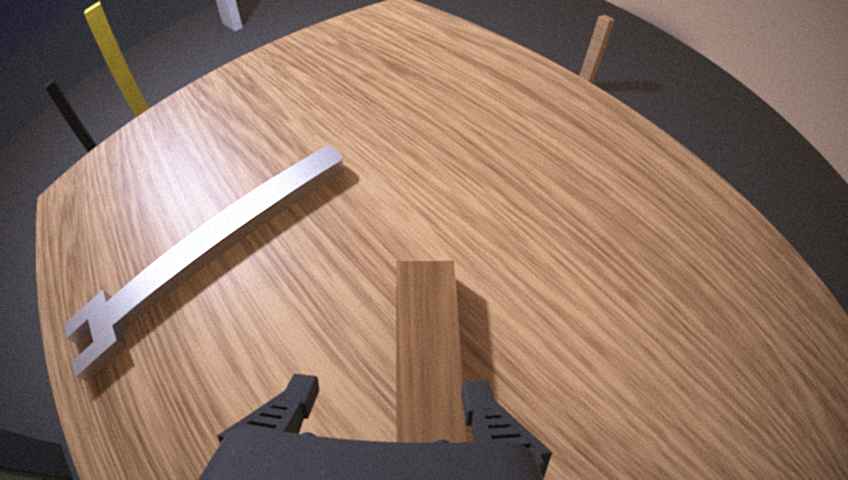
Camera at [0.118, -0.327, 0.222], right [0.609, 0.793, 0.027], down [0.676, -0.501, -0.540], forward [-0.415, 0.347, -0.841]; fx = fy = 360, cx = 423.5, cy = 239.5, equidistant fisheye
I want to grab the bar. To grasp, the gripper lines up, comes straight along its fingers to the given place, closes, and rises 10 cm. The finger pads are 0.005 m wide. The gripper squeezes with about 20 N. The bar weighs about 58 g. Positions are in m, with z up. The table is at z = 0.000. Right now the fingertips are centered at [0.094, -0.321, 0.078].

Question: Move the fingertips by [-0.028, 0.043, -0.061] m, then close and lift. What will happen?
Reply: It's held firmly, and lifts cleanly.

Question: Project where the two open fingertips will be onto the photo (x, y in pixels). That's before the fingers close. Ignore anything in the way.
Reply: [379, 323] and [473, 324]

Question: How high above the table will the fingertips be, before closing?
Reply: 0.017 m

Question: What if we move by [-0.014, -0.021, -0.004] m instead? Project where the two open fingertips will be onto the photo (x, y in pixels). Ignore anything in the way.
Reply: [267, 383] and [399, 394]

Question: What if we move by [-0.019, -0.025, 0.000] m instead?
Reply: [248, 376] and [381, 389]

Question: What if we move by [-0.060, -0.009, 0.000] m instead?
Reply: [242, 287] and [358, 293]

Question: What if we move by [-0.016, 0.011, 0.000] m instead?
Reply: [320, 339] and [456, 344]
